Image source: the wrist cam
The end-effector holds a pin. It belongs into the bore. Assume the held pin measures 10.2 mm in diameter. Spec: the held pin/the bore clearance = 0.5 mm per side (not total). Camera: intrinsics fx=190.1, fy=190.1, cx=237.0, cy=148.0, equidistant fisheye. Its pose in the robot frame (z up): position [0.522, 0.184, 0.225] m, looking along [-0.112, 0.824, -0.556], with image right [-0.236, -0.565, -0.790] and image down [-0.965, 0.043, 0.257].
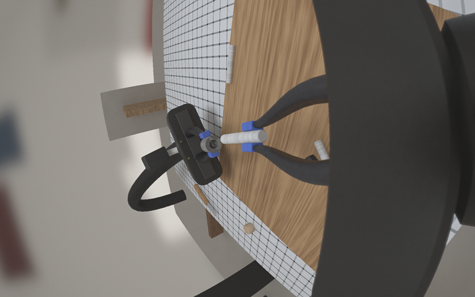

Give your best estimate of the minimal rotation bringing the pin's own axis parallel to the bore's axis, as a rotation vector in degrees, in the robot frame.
[-5, 0, 1]
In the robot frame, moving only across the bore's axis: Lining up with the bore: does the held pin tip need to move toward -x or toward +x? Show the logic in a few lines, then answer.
Move toward the bottom of the picture ≈ 4.9 mm, along [-0.98, 0.04, 0.18]
Move further from the camera ≈ -4.1 mm, along [-0.18, -0.20, -0.96]
x: 4.9 × -0.98 + -4.1 × -0.18 = -4.1 mm
So: -x
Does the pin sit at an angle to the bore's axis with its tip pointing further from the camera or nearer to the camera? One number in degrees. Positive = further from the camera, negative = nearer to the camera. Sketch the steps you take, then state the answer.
If it were straight, the pin would be seen about 19° from end-on
It's seen about 25° from end-on
Its tail end leans 25 - 19 = 6° further from the camera, so its tip points nearer to the camera
So: -6
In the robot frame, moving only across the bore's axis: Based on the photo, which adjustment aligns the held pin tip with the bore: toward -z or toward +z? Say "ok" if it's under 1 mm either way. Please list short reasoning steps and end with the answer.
Move toward the bottom of the picture ≈ 4.9 mm, along [-0.98, 0.04, 0.18]
Move further from the camera ≈ -4.1 mm, along [-0.18, -0.20, -0.96]
z: 4.9 × 0.18 + -4.1 × -0.96 = 4.8 mm
So: +z
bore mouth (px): [213, 144]
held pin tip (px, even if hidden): [224, 139]
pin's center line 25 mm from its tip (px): [235, 138]
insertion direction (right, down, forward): [-0.39, -0.01, 0.92]
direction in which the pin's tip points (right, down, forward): [-0.48, -0.01, 0.88]
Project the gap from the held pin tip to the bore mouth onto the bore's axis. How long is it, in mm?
Can't tell exactly from this far: probably 20 to 45 mm. A closer look would settle it.
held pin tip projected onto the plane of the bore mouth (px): [216, 140]
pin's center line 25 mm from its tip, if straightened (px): [233, 138]
